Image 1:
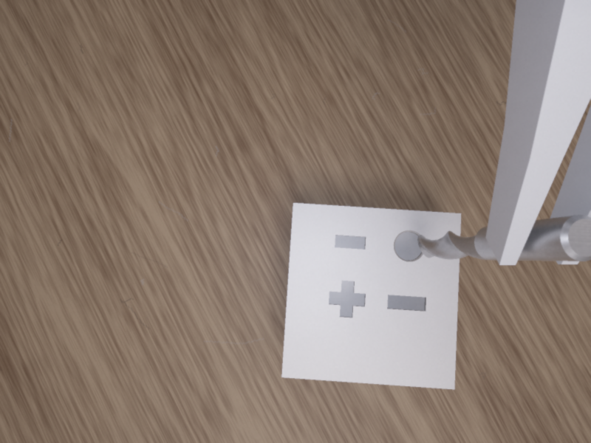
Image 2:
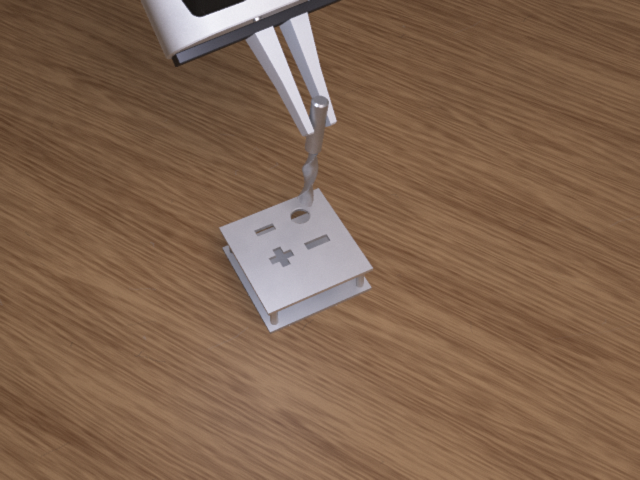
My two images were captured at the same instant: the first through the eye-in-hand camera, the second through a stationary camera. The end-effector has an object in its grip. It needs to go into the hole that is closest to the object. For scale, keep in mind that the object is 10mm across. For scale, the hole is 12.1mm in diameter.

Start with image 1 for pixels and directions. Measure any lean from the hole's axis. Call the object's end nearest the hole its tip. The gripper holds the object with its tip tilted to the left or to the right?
The tip is tilted to the left.
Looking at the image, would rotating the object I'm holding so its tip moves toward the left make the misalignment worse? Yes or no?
Yes
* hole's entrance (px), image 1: (409, 245)
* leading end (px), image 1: (424, 246)
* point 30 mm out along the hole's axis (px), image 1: (429, 243)
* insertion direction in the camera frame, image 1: [0.01, 0.08, 1.00]
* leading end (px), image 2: (304, 202)
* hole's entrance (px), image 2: (300, 215)
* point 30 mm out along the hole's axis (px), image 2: (299, 184)
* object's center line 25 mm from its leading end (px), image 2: (309, 174)
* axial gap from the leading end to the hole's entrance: 11.0 mm
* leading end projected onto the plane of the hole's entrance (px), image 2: (305, 213)
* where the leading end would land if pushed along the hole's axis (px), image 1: (417, 247)
